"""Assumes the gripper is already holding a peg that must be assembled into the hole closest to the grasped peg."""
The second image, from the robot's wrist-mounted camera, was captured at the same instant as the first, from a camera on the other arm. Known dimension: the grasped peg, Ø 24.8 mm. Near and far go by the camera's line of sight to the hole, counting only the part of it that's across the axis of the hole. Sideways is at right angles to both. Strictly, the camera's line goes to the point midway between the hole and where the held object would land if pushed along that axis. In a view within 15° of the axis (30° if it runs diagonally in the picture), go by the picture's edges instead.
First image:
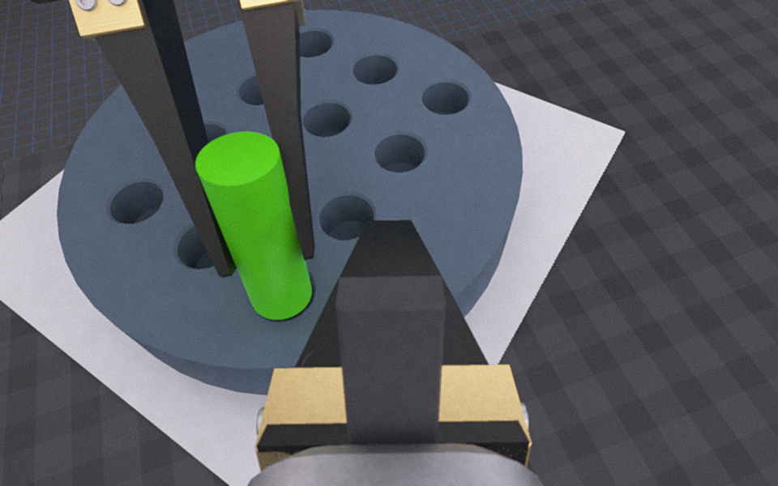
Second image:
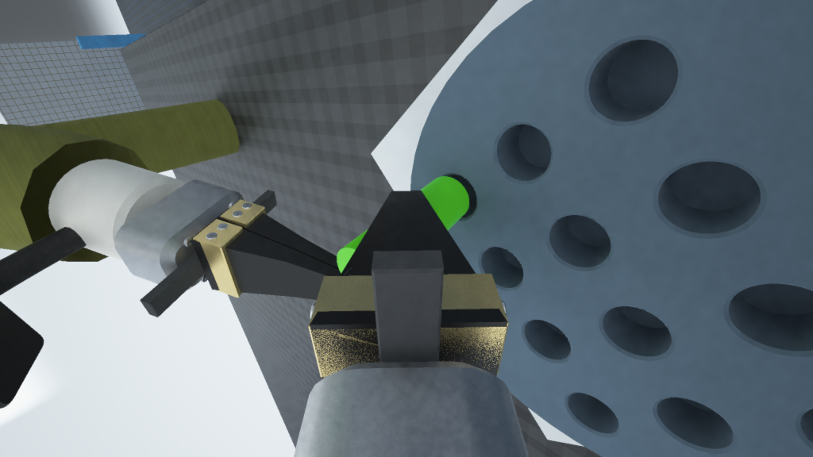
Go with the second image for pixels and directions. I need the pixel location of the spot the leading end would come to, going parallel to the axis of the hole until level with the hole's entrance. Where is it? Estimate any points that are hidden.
[452, 195]

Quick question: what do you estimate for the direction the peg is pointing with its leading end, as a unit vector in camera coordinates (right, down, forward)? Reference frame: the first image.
[0.02, 0.64, 0.76]

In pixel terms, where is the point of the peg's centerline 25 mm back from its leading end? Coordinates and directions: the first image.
[269, 255]

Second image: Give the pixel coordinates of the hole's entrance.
[455, 197]

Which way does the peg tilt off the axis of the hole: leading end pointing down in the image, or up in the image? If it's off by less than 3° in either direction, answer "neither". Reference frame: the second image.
up

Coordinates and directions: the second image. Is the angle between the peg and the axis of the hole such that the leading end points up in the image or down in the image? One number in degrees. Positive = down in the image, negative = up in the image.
-7.2

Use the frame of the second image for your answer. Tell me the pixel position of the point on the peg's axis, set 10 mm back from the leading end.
[439, 205]

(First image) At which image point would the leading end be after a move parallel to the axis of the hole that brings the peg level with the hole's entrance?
[283, 297]

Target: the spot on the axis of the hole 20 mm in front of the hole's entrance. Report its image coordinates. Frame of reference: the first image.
[271, 268]

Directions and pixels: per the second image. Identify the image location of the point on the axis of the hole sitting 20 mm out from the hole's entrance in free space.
[432, 210]

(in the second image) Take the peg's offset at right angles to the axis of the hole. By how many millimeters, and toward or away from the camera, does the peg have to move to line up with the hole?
2 mm toward the camera.

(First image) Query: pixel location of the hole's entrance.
[283, 291]

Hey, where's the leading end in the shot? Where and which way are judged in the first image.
[281, 293]

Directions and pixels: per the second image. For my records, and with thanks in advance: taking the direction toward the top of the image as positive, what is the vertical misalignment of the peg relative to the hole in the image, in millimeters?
+2 mm

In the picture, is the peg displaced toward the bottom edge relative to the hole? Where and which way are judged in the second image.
No

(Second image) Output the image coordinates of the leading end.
[448, 197]
